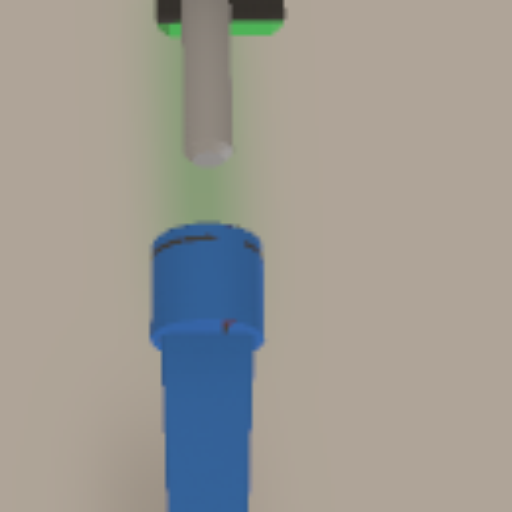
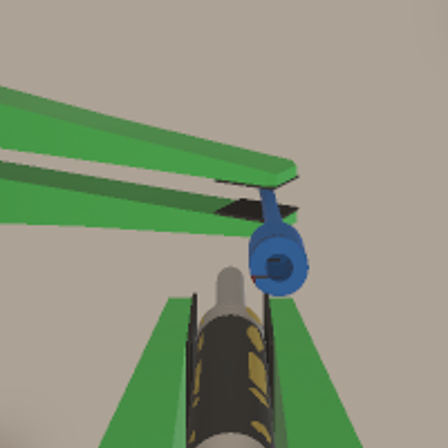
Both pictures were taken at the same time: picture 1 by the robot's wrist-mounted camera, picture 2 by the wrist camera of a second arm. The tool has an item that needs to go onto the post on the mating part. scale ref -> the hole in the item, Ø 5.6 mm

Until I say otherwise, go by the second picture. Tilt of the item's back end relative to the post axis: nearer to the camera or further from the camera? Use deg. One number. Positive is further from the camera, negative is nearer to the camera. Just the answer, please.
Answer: -1
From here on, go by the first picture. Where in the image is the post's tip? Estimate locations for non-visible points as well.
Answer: (208, 160)
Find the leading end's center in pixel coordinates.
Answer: (207, 245)
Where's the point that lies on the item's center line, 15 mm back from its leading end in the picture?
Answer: (207, 381)
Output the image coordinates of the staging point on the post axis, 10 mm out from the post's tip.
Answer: (209, 249)
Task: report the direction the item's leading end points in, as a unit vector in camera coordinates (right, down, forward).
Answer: [0.00, -0.86, 0.50]
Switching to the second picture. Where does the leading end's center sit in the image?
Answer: (279, 267)
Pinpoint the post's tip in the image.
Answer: (230, 278)
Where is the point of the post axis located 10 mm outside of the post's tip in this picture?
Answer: (230, 259)
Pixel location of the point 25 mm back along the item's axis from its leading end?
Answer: (272, 226)
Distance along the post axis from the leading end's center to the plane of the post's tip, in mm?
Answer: 5 mm
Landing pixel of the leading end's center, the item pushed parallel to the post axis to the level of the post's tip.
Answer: (280, 277)
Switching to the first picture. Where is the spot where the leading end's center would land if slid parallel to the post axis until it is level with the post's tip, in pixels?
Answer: (206, 201)
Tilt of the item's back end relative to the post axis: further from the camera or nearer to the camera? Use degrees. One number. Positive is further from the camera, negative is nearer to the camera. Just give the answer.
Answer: 0
